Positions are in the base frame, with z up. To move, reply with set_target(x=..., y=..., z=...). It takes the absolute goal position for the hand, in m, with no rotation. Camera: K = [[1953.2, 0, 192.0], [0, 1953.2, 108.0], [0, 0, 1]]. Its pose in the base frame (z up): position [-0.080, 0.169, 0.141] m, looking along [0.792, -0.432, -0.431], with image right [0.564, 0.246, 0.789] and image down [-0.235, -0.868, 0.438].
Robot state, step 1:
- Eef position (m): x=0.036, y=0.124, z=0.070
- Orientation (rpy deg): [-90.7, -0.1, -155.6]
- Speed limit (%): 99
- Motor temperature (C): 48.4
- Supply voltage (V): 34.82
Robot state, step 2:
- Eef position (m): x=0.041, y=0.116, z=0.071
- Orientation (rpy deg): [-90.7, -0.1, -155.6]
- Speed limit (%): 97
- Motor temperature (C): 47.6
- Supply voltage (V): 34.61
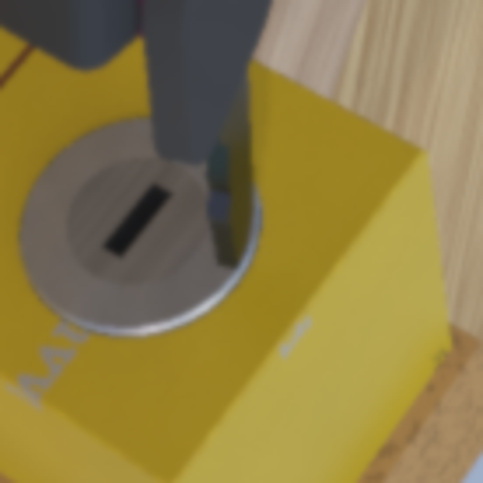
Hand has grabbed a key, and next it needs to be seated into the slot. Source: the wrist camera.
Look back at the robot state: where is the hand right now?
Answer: x=0.041, y=0.116, z=0.071
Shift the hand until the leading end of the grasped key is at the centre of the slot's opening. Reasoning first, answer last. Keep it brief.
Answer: Now at x=0.041, y=0.116, z=0.071
Move by x=0.002, y=-0.003, z=-0.011
x: 0.041 + 0.002 = 0.043
y: 0.116 - 0.003 = 0.113
z: 0.071 - 0.011 = 0.060
Final answer: set_target(x=0.043, y=0.113, z=0.060)
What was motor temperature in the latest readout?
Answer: 47.6 C
